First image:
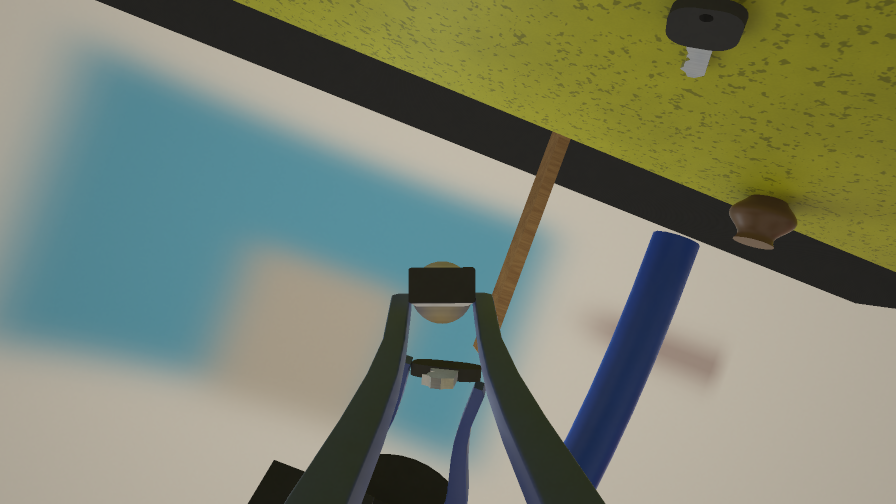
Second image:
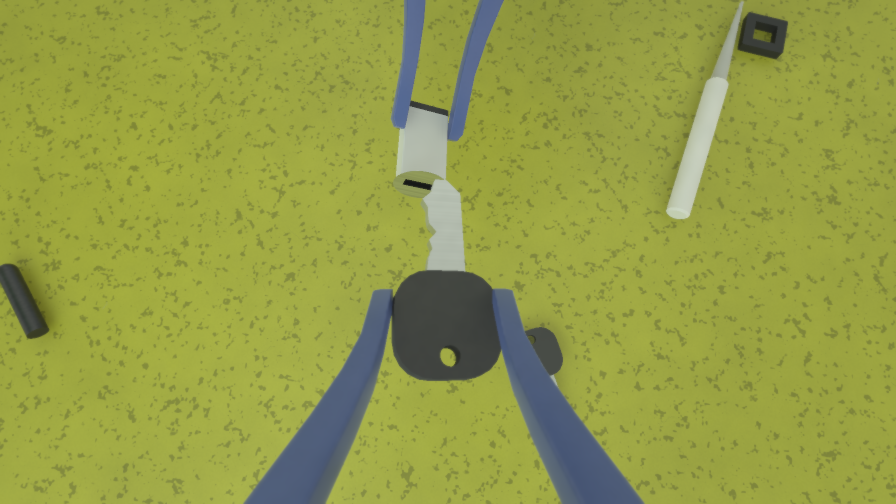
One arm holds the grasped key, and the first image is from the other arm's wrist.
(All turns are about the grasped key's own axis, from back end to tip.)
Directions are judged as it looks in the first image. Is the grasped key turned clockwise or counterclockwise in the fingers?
Counterclockwise
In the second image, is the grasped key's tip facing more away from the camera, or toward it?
Away
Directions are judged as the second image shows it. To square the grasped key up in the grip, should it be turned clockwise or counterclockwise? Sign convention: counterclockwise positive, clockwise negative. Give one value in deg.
+14
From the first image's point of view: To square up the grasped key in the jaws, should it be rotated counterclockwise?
No
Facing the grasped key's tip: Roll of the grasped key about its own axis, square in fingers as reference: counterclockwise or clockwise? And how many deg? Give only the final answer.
Counterclockwise, 14°
